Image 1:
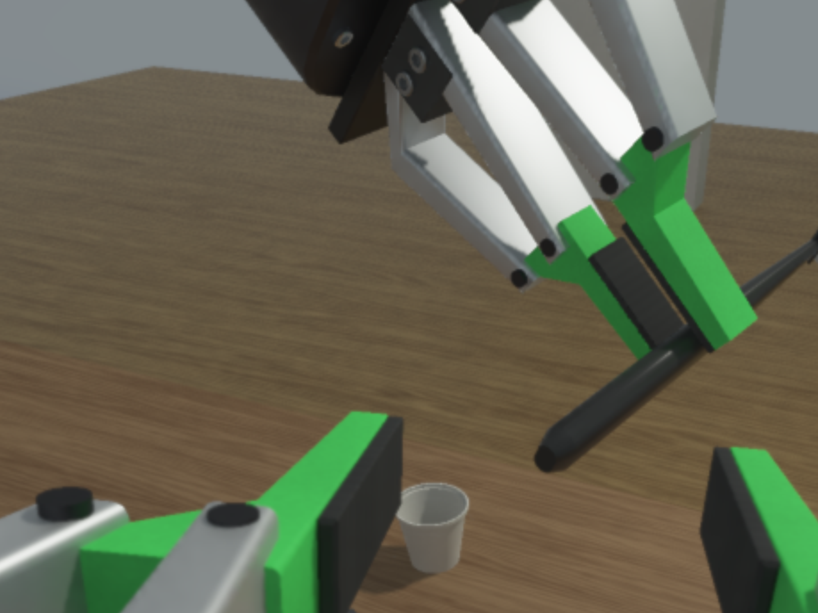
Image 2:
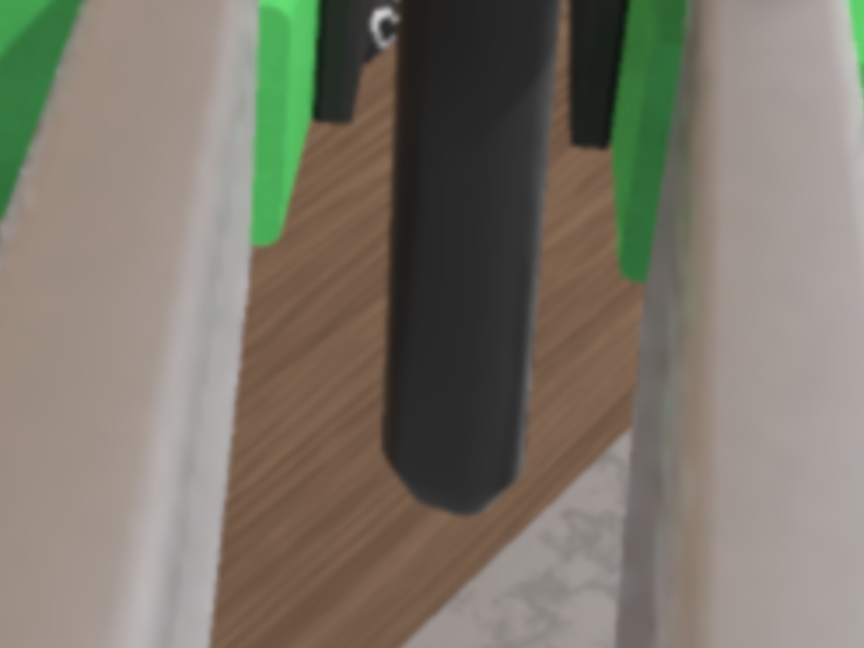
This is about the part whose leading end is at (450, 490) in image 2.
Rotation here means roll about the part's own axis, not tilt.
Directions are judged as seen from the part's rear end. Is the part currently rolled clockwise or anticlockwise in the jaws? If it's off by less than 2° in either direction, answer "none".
clockwise
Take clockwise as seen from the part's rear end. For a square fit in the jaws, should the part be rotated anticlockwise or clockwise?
anticlockwise
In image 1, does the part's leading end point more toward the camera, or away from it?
toward
